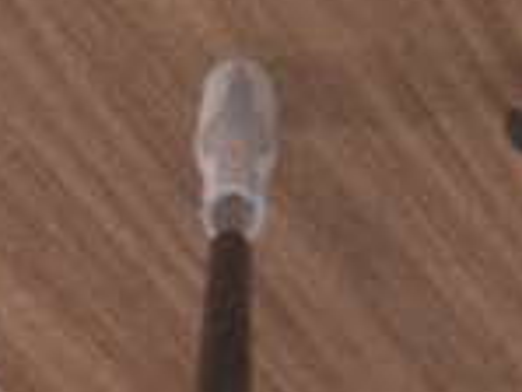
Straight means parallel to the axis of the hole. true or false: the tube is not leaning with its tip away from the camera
false
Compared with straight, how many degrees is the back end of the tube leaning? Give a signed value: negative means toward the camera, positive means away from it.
-5°
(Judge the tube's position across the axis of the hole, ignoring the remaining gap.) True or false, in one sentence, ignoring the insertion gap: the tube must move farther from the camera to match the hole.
True, it must move farther from the camera.
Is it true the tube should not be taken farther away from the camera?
No
